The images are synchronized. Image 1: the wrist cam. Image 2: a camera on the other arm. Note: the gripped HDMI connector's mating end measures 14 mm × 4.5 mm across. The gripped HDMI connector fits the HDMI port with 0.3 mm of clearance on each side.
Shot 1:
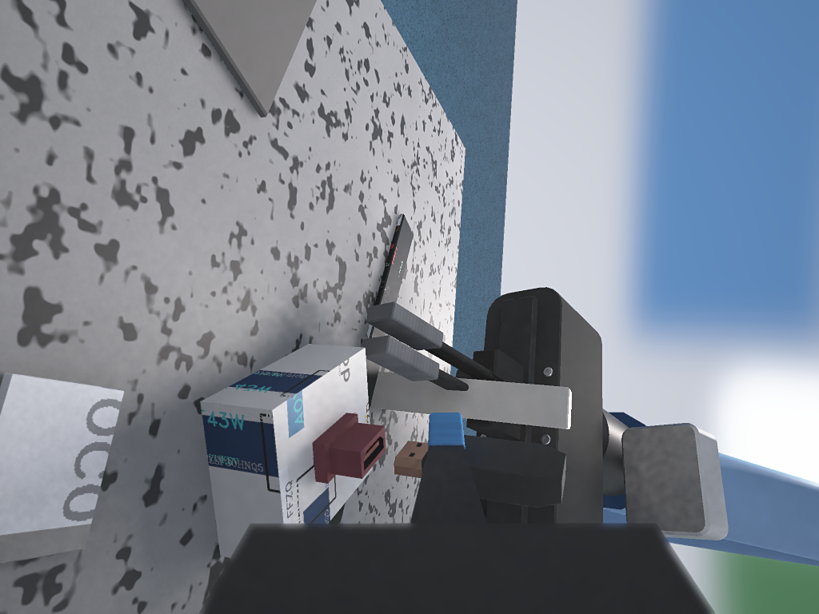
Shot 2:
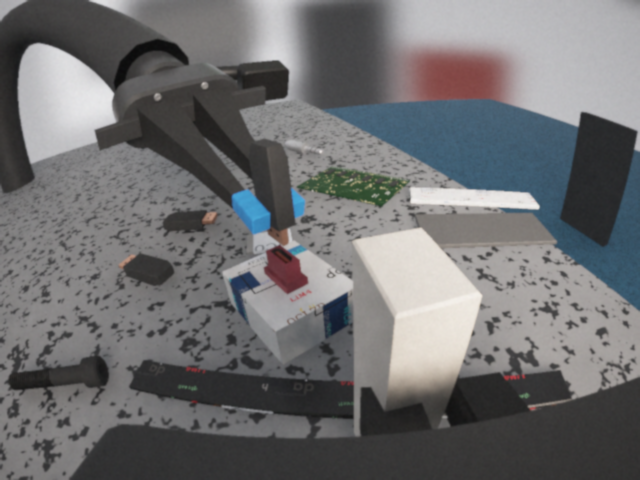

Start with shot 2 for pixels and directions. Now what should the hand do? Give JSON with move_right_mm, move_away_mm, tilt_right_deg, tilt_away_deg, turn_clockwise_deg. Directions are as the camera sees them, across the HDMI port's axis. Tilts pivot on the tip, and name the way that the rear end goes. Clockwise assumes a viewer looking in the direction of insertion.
{"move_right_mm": 0.0, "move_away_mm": 0.0, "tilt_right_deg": 0, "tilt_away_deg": 0, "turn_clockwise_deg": 0}
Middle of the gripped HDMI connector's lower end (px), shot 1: (402, 455)
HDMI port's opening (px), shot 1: (373, 451)
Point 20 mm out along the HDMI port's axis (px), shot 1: (438, 460)
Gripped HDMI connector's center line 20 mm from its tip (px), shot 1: (469, 464)
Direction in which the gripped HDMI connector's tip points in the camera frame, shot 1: [-0.94, -0.04, 0.34]
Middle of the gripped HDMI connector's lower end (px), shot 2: (279, 238)
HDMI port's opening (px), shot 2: (282, 255)
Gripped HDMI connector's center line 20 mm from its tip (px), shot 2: (273, 199)
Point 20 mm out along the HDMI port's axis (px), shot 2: (276, 217)
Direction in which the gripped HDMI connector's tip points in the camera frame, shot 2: [0.07, 0.85, 0.52]
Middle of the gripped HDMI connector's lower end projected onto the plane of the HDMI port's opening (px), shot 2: (282, 255)
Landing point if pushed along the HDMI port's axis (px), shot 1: (373, 451)
